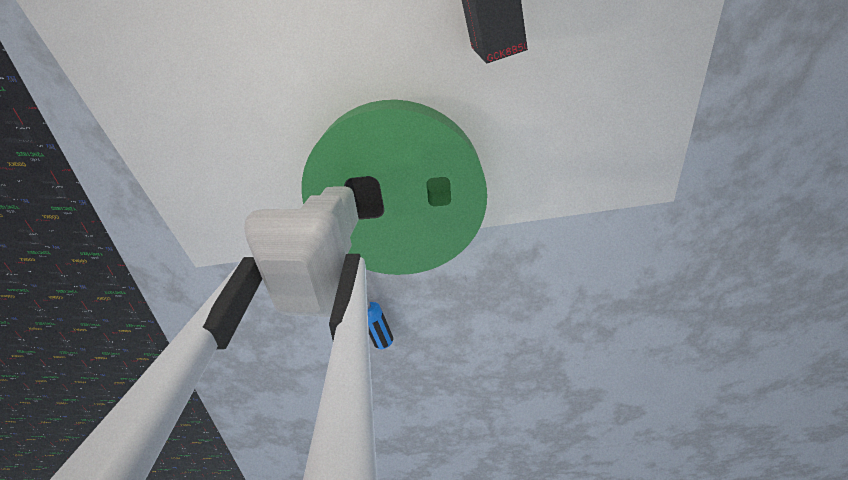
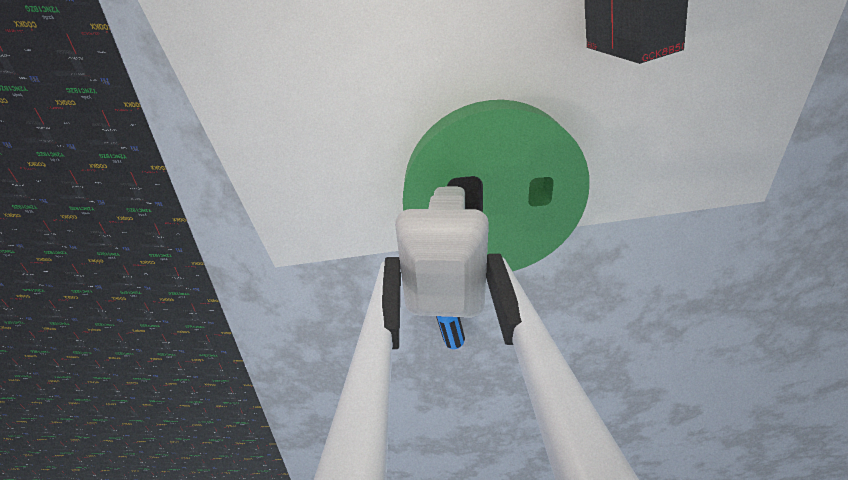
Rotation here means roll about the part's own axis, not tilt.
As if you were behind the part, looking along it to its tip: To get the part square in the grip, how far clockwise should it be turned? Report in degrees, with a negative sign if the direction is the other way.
3
